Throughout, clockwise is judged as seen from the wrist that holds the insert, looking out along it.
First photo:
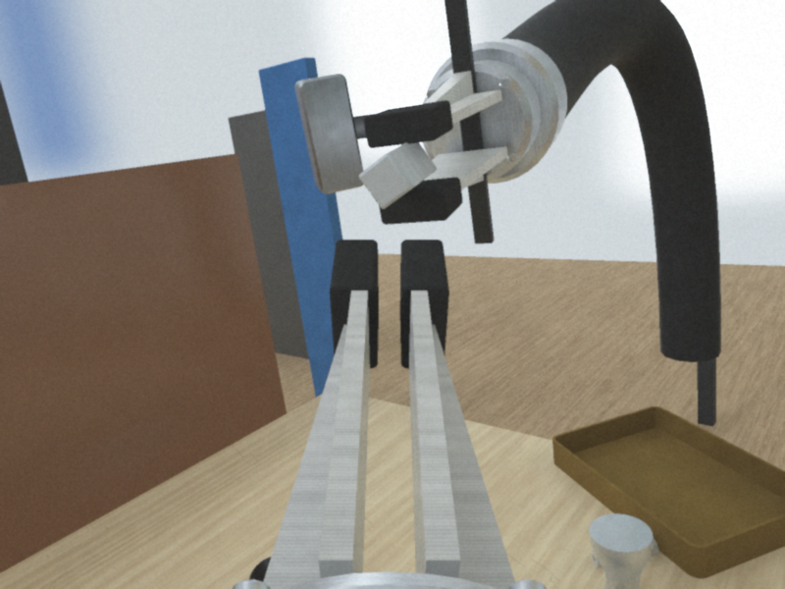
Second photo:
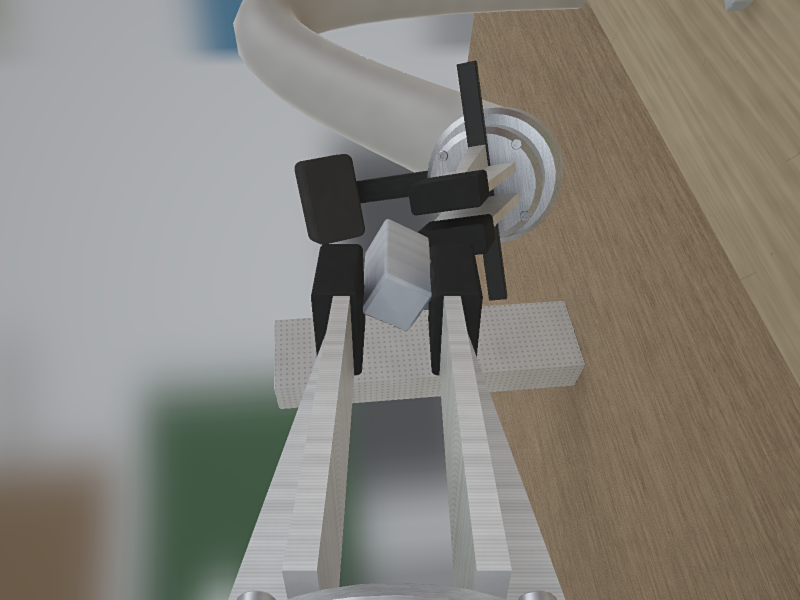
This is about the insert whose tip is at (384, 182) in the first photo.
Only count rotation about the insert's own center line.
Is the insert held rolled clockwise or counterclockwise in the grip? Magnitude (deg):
28° clockwise
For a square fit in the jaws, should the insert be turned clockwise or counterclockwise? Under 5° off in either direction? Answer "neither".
counterclockwise
